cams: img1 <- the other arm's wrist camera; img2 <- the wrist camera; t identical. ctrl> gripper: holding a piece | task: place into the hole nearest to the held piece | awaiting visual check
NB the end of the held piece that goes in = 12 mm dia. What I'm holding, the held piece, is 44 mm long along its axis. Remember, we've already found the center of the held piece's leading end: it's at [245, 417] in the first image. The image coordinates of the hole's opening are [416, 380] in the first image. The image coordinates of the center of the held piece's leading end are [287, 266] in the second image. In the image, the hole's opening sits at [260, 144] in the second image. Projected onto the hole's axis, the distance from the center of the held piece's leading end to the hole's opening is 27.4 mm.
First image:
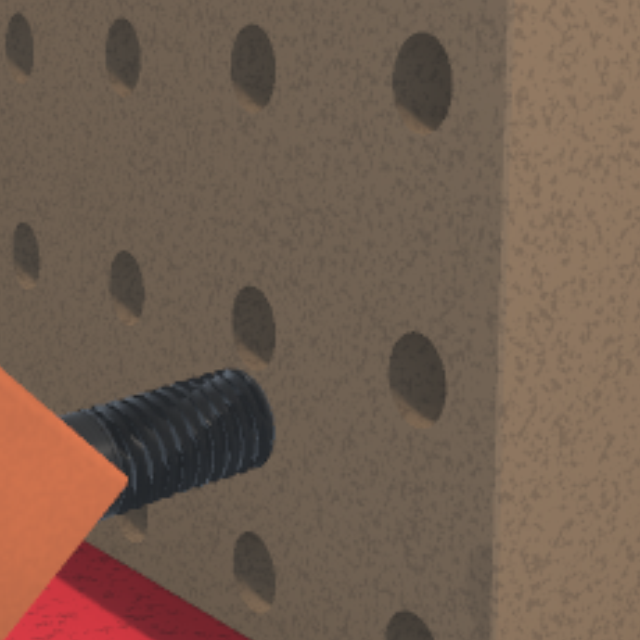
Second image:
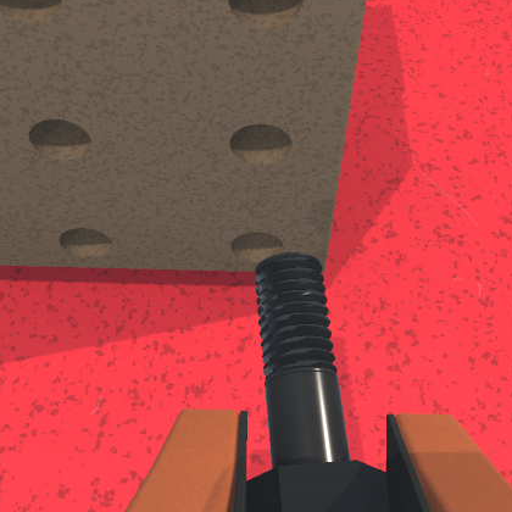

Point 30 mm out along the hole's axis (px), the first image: [202, 411]
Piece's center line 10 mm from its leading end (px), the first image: [169, 440]
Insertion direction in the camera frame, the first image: [0.75, -0.10, 0.65]
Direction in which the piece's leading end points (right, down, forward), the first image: [0.69, -0.22, 0.69]
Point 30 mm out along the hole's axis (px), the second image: [259, 279]
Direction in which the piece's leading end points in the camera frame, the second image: [-0.07, -0.78, 0.62]
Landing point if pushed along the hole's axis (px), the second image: [285, 144]
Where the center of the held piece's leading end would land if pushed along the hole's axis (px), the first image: [440, 387]
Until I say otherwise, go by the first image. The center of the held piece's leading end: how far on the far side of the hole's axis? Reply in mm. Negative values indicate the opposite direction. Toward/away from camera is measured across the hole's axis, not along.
-5
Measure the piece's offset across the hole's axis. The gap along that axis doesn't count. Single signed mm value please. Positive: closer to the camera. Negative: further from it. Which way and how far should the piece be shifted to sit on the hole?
-5
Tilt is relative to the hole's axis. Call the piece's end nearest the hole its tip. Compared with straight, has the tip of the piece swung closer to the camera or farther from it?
farther
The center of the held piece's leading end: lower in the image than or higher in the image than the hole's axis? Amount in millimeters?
1 mm lower
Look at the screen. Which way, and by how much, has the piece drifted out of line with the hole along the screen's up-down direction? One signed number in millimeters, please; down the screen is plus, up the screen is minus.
+1 mm
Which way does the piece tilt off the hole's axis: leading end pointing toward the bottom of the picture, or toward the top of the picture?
Up
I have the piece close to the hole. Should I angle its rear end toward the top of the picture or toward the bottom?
Top
